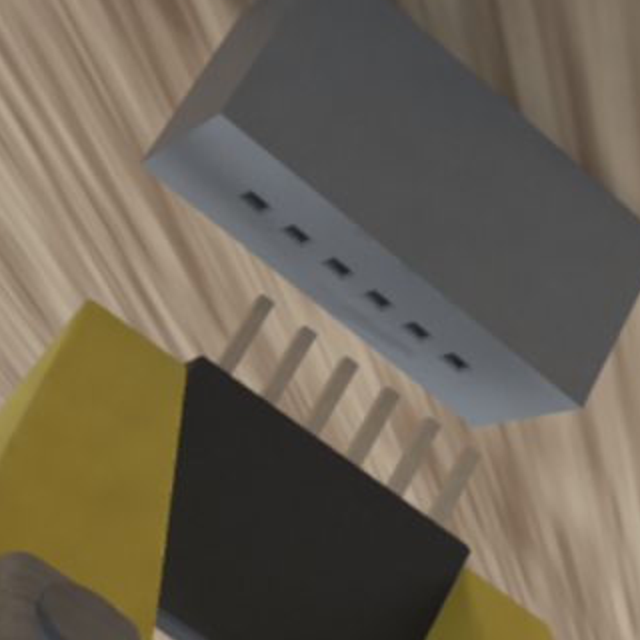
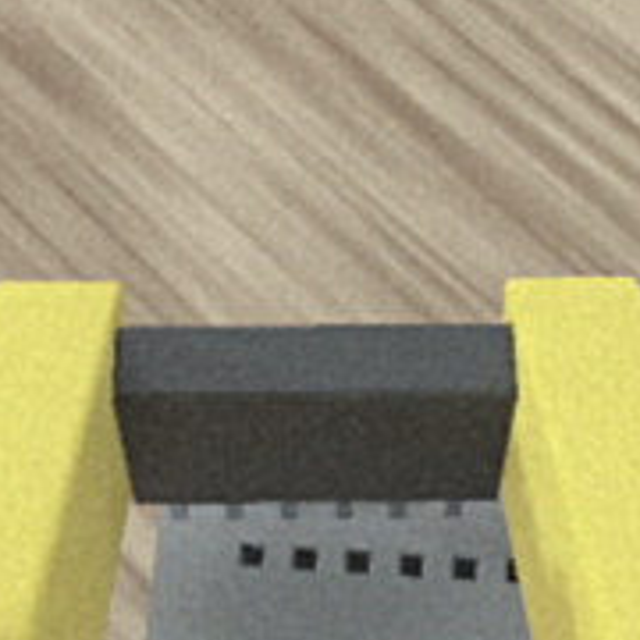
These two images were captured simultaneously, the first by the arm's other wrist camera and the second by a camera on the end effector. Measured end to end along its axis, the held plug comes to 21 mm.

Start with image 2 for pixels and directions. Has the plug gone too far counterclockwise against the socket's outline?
Yes

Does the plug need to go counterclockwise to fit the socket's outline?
No

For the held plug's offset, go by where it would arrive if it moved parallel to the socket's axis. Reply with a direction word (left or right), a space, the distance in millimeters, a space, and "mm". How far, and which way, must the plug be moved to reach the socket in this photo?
right 5 mm

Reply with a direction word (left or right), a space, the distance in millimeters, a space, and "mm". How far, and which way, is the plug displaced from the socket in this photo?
left 5 mm

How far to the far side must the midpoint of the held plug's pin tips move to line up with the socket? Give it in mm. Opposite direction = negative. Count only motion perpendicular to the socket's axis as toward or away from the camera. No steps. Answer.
-2
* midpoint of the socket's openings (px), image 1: (357,284)
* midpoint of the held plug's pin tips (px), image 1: (370,377)
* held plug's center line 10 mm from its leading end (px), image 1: (298,503)
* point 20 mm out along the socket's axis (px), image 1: (205,544)
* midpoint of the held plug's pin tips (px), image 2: (316,511)
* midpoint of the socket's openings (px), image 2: (385,562)
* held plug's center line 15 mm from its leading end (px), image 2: (315,408)
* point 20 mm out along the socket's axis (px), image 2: (395,431)
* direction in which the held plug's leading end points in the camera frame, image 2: [0.00, 0.53, 0.85]
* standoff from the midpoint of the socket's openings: 4 mm
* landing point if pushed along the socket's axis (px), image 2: (316,534)
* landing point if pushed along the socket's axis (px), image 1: (396,330)

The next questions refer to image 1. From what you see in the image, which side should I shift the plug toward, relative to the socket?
The left

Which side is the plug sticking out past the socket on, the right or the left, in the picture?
right
